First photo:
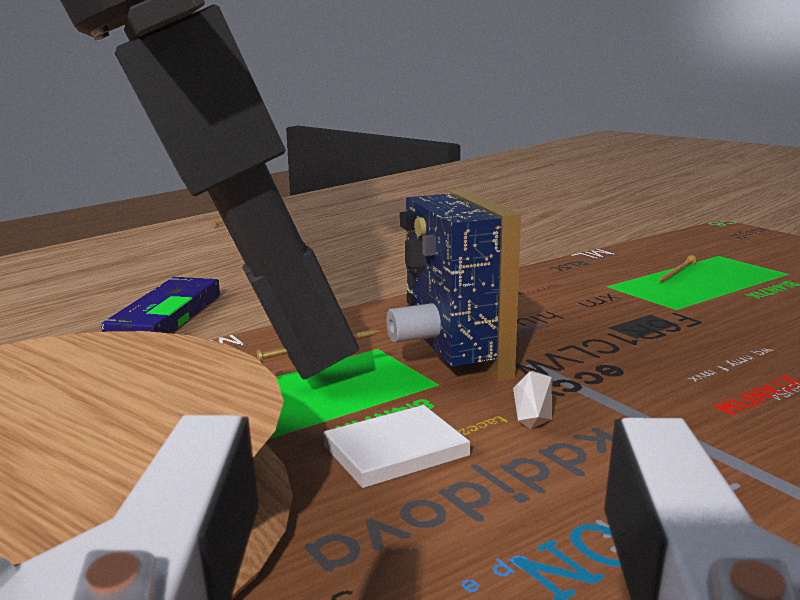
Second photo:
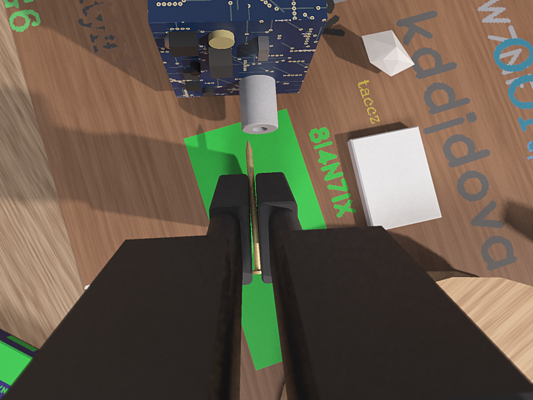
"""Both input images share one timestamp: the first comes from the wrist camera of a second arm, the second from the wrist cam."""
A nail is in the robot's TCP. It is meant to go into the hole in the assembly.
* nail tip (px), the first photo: (381, 330)
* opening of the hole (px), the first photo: (391, 326)
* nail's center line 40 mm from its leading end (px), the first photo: (273, 353)
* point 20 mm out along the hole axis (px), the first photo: (338, 333)
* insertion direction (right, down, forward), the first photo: [0.94, -0.12, 0.31]
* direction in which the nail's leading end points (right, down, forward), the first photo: [0.93, -0.19, 0.31]
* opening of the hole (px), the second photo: (259, 129)
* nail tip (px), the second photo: (248, 139)
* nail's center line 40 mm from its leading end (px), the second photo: (257, 257)
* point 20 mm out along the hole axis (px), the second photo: (263, 187)
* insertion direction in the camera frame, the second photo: [-0.06, -0.99, 0.12]
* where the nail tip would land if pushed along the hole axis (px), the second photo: (247, 132)
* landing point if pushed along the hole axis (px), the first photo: (388, 329)
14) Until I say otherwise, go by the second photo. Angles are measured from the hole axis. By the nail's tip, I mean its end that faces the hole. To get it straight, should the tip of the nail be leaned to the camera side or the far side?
Lean it 3.4° to the far side.
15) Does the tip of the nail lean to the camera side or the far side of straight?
It leans to the camera side, by 3.4°.
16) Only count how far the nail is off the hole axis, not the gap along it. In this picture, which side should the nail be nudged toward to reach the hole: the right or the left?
It should be nudged toward the right.
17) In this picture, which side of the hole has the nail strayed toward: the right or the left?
It has strayed toward the left.
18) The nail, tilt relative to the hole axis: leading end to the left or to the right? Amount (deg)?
left, 1.1°
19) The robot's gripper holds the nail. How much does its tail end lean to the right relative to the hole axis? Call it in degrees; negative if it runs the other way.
1.1
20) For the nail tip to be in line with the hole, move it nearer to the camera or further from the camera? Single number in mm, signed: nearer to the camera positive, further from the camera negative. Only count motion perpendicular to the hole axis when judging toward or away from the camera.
2.7
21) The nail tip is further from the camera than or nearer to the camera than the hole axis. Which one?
further
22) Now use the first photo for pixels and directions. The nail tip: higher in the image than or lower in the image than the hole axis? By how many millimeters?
lower, 1.1 mm
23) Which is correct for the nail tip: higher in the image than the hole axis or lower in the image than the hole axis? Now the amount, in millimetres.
lower, 1.1 mm
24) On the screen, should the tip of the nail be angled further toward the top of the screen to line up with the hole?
No
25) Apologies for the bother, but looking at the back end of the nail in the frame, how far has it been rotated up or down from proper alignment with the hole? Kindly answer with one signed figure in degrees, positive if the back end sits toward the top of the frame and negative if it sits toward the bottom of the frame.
-3.6°
